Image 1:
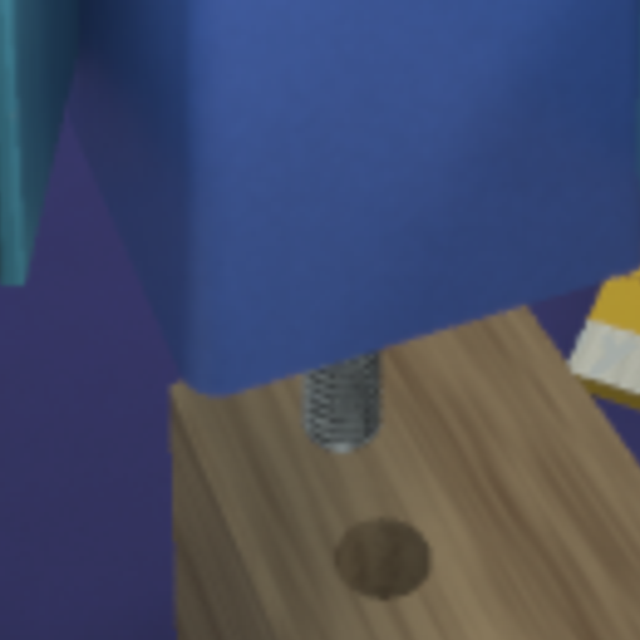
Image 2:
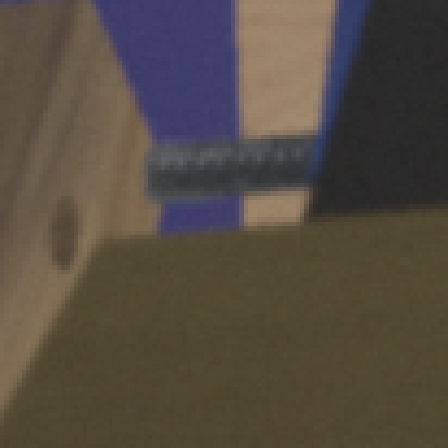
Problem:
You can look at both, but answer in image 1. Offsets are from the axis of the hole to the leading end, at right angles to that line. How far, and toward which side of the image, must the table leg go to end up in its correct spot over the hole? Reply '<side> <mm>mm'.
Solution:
right 3.0mm
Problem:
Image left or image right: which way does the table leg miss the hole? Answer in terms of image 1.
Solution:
Image left
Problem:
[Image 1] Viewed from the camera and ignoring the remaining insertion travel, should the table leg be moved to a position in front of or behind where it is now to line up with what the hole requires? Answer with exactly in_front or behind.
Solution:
in_front
